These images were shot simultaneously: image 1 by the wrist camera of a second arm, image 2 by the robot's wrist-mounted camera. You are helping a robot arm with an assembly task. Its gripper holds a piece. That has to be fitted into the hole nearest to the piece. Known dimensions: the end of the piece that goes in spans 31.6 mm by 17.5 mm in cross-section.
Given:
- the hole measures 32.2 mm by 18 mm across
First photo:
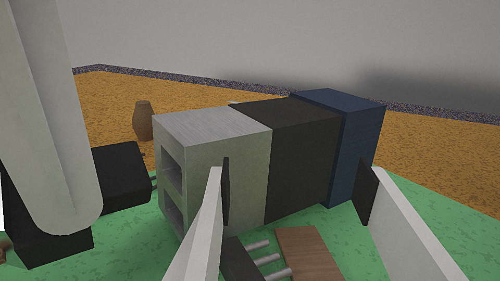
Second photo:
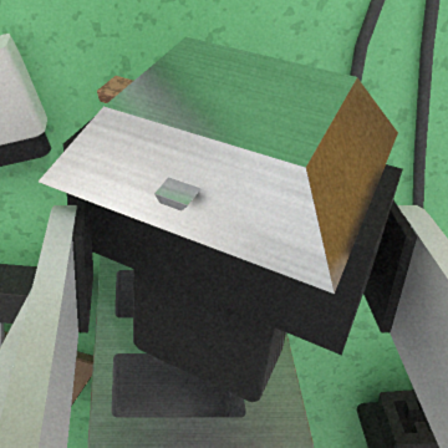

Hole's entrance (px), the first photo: [170, 169]
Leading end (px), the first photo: [143, 170]
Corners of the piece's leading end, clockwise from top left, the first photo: [136, 140], [152, 185], [150, 201], [135, 158]
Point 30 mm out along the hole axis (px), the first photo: [112, 183]
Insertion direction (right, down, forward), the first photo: [0.83, -0.17, 0.53]
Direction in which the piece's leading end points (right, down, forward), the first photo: [0.83, -0.18, 0.53]
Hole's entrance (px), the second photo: [177, 383]
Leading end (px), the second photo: [207, 348]
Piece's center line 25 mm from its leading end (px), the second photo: [215, 273]
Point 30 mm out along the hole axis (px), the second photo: [182, 302]
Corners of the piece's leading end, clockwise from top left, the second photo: [166, 300], [279, 348], [254, 404], [134, 347]
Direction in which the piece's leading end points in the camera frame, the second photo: [-0.01, 0.82, 0.57]
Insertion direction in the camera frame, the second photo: [0.00, 0.82, 0.58]
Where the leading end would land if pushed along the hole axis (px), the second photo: [203, 381]
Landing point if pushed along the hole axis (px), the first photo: [166, 165]
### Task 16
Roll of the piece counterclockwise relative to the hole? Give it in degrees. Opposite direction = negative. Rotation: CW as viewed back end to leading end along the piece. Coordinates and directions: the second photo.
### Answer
-29.3
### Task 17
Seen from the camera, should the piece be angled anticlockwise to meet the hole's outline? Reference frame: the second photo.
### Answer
Yes
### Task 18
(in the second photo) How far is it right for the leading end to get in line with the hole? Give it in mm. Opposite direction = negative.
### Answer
-6.6
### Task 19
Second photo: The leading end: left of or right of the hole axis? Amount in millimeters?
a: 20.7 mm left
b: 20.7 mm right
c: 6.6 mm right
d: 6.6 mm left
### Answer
c
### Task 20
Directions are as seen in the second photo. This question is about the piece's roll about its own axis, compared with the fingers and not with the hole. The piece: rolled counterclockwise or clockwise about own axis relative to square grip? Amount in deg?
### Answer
29.3° clockwise
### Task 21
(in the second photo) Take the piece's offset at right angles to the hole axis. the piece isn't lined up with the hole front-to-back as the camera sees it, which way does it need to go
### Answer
forward, toward the camera
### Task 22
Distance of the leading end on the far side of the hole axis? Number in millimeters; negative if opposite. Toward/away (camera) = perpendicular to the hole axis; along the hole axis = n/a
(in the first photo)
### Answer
+6.1
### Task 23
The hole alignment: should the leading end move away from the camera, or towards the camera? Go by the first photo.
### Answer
Towards
